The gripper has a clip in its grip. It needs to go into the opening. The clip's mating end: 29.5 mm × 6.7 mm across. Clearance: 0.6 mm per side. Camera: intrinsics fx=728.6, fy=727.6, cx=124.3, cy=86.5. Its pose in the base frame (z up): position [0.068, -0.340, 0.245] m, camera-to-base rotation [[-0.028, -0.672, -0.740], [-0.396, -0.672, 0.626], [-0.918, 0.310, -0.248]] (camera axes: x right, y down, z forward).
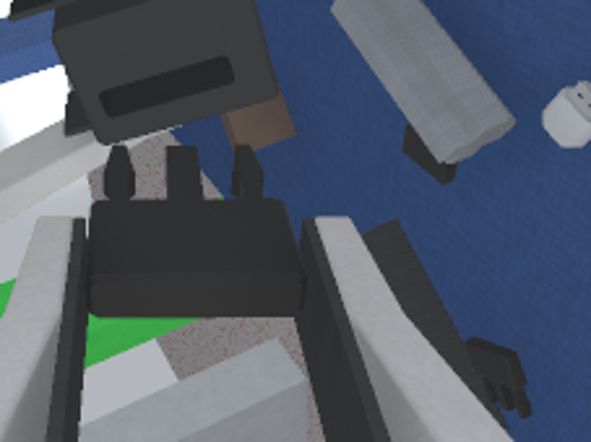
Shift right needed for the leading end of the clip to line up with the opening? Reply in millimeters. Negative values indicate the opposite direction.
-1.1
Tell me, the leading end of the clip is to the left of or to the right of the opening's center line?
Right
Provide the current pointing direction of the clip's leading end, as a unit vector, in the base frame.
[-0.29, 0.88, -0.37]
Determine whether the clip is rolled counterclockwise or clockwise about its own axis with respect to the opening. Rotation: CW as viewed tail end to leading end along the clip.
Clockwise
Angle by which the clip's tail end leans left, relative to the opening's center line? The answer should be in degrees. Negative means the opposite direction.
1
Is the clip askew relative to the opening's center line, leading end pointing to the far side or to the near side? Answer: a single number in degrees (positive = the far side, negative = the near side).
3
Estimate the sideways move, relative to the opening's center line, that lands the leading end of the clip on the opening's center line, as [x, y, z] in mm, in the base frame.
[-1.9, -0.1, 1.0]
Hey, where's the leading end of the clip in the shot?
[180, 158]
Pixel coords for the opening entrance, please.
[166, 87]
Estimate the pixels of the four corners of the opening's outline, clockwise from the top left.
[96, 92], [227, 54], [236, 82], [108, 119]
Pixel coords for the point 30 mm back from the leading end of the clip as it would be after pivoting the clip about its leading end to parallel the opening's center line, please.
[196, 277]
